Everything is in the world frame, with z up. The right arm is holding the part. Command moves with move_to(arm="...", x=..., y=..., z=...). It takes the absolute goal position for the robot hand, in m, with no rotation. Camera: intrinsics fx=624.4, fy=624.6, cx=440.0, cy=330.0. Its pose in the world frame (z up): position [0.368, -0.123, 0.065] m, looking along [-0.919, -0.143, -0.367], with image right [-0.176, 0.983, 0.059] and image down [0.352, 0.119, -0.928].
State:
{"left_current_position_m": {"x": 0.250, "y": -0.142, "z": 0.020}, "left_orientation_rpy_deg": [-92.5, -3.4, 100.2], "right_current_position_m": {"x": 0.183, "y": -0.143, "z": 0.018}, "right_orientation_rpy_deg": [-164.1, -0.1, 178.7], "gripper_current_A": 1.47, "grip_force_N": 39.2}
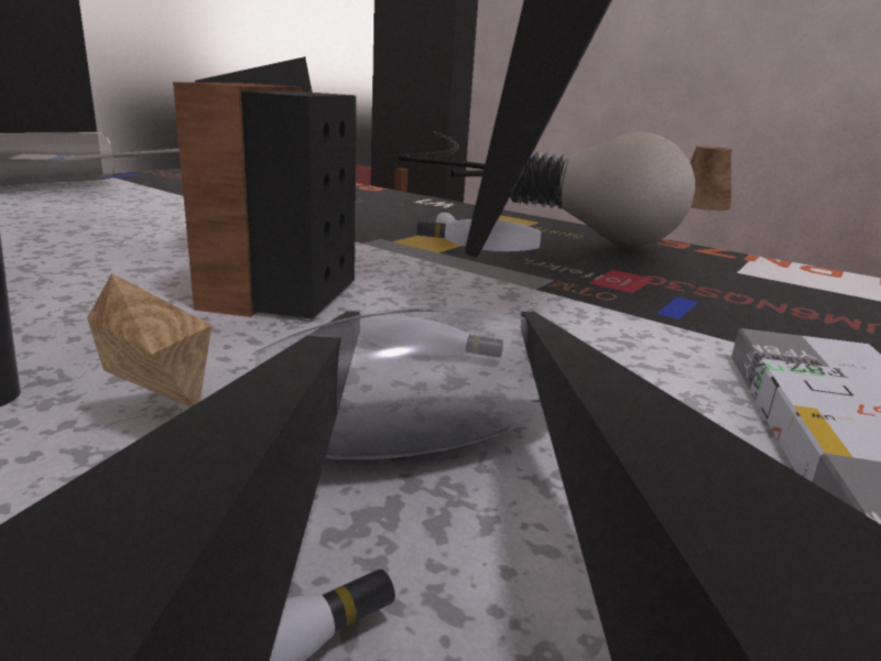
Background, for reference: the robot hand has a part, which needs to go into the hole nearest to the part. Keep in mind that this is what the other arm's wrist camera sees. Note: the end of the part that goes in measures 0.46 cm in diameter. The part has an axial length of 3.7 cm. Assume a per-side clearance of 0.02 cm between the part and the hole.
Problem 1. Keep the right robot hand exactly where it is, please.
move_to(arm="right", x=0.183, y=-0.143, z=0.018)
